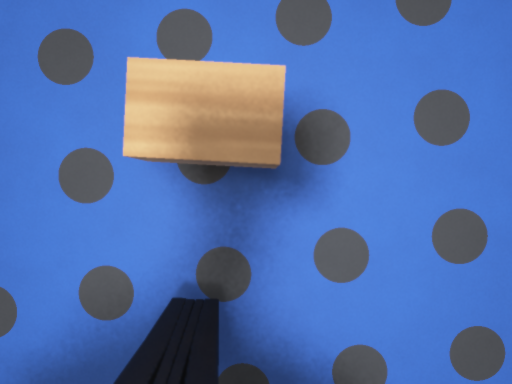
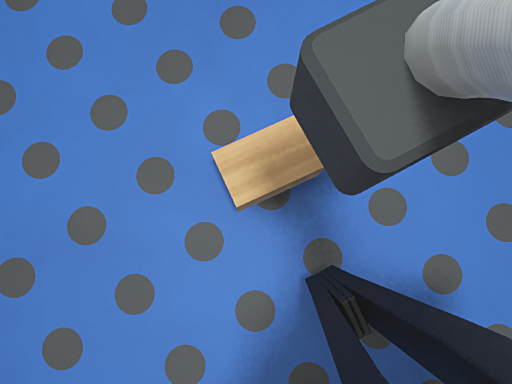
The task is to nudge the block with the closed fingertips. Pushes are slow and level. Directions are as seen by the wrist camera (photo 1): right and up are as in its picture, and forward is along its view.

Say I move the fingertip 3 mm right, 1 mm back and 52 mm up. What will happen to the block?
It slides along with almost no turn.
